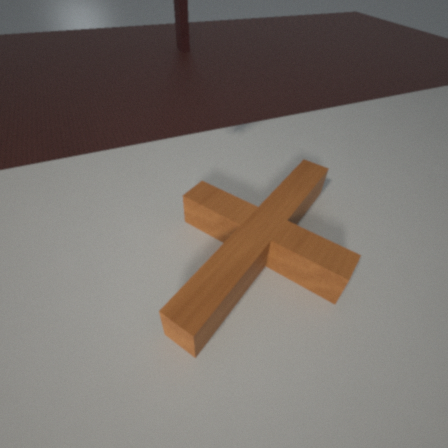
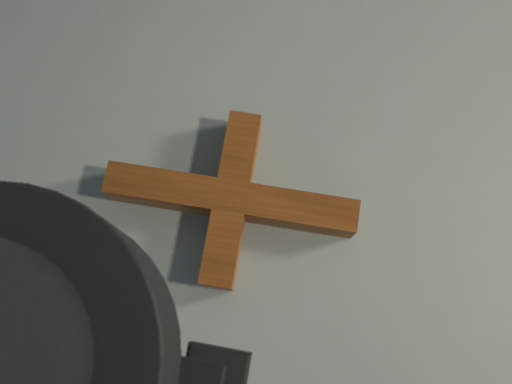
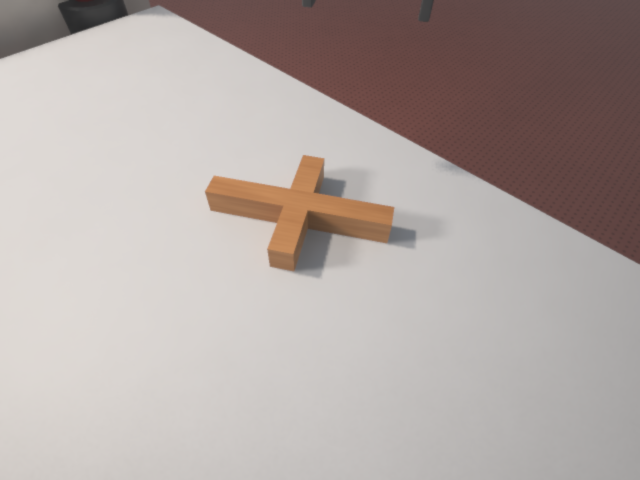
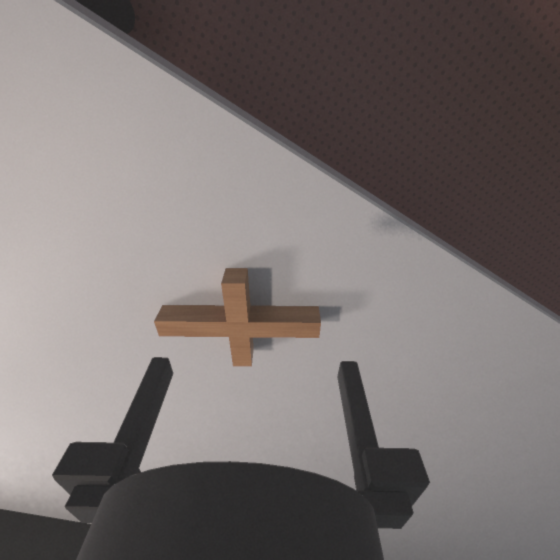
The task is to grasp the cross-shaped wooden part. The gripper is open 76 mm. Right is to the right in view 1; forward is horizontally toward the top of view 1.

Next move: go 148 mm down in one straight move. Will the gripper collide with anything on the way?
Yes.
